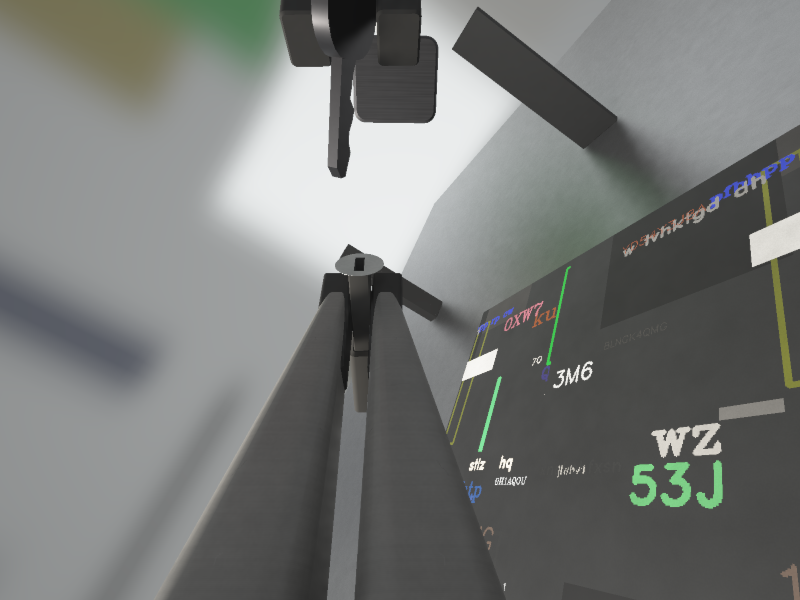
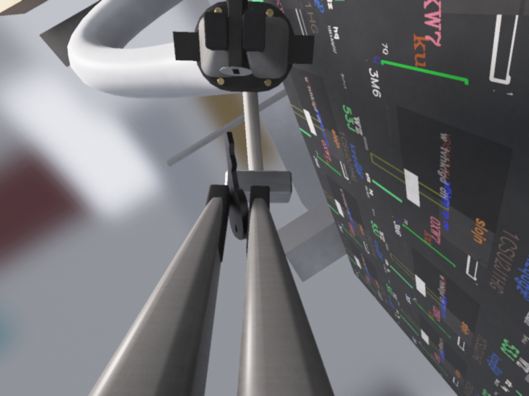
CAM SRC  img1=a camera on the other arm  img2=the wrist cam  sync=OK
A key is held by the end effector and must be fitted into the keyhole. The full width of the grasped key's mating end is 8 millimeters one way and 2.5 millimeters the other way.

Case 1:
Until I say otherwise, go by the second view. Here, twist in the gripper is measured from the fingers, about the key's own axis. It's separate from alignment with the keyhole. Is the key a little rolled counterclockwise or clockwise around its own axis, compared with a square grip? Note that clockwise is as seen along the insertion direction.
clockwise
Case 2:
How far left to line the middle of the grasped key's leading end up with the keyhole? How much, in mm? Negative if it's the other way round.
-3.2
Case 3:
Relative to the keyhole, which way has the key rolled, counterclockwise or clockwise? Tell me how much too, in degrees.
clockwise, 22 deg
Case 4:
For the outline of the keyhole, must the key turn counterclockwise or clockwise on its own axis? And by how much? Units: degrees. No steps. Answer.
counterclockwise, 22 deg
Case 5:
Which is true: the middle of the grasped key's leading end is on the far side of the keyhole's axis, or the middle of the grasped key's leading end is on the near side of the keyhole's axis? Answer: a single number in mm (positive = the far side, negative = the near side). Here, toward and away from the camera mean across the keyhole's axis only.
2.6
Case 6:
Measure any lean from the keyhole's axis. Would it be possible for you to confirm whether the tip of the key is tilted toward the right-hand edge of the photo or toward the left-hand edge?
It is tilted toward the left-hand edge.
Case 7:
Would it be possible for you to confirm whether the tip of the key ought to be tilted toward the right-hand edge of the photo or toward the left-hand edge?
It ought to be tilted toward the right-hand edge.
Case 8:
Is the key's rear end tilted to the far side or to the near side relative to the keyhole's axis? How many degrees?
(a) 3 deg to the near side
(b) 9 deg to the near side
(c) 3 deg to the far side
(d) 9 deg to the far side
a
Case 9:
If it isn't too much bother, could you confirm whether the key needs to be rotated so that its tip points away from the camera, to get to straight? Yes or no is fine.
No
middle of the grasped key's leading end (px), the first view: (339, 176)
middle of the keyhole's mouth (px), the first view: (359, 264)
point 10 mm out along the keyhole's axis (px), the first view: (357, 231)
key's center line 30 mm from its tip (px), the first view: (346, 36)
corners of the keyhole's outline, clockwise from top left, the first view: (355, 257), (364, 257), (363, 271), (353, 271)
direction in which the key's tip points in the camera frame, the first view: [-0.12, 0.86, 0.49]
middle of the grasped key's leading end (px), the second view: (228, 132)
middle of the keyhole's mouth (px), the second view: (236, 71)
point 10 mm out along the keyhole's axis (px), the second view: (235, 95)
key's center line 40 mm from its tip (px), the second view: (238, 217)
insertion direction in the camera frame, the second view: [0.02, -0.99, -0.15]
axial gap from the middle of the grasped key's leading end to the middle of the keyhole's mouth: 25.7 mm
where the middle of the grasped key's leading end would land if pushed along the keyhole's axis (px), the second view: (228, 72)
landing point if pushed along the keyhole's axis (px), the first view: (346, 268)
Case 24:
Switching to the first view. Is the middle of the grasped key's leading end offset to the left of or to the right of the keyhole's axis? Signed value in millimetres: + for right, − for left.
-3.7
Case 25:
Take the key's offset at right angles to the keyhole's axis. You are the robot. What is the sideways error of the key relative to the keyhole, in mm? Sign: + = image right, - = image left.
-3.7 mm
